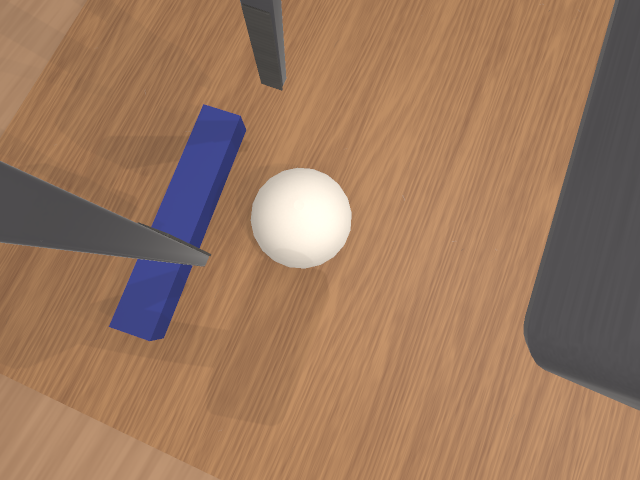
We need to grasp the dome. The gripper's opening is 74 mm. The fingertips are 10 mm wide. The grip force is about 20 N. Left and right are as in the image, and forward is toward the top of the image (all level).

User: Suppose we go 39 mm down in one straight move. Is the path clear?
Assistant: Yes
